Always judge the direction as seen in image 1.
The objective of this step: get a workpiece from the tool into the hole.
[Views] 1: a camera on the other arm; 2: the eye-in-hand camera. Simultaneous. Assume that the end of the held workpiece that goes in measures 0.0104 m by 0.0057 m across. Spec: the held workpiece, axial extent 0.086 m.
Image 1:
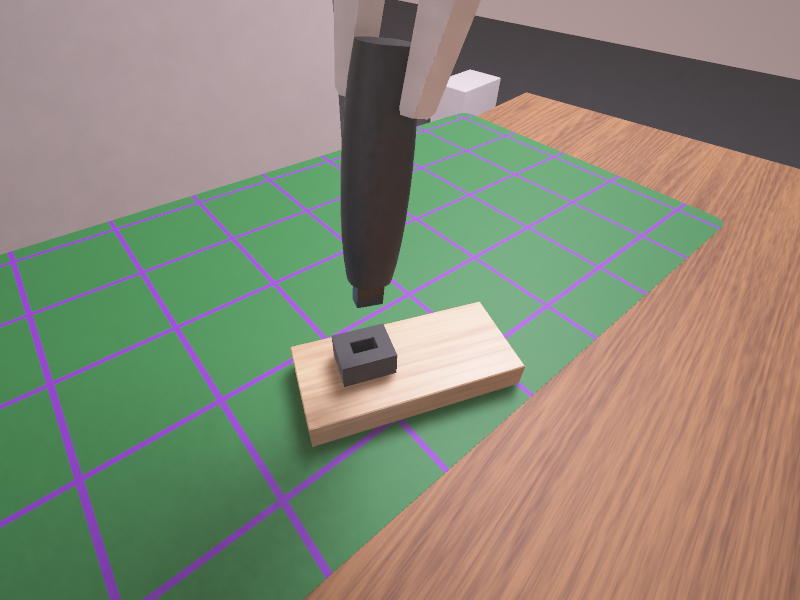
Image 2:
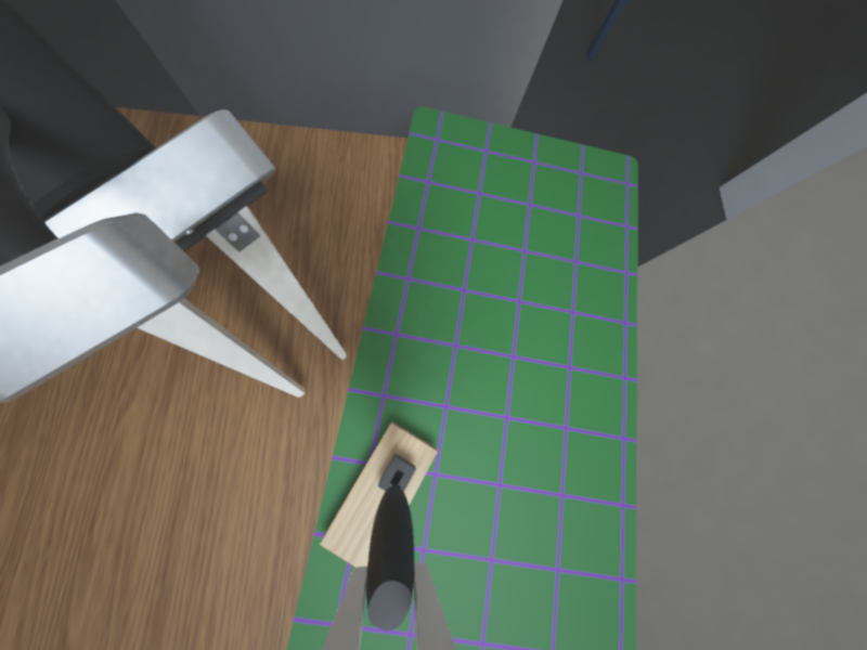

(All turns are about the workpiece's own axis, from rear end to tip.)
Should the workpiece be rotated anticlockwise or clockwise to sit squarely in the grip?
Anticlockwise
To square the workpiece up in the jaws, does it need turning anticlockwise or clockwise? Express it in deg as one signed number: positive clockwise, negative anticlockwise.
-28
